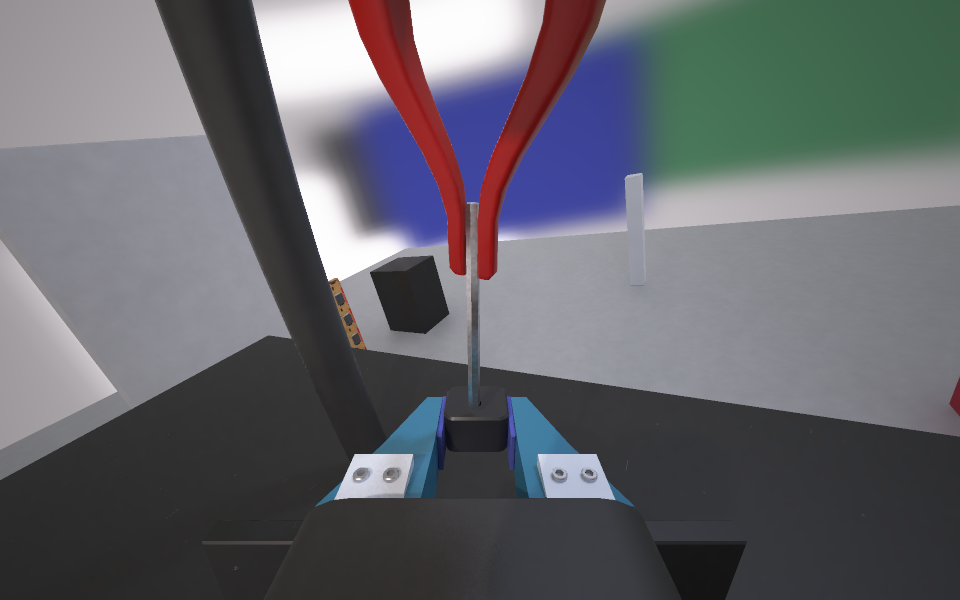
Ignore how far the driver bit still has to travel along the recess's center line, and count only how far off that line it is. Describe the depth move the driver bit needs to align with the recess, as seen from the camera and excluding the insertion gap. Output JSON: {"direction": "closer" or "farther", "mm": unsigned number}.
{"direction": "farther", "mm": 6.0}
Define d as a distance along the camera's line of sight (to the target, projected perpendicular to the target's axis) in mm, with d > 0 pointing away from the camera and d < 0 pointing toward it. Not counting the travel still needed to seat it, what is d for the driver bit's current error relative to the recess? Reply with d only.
-6.0
